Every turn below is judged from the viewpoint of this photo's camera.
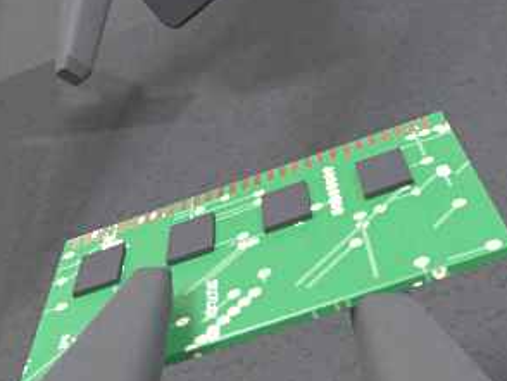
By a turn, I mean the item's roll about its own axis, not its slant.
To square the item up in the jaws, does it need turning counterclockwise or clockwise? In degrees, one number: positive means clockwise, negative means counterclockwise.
19
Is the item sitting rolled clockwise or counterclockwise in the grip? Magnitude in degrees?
Counterclockwise, 19°
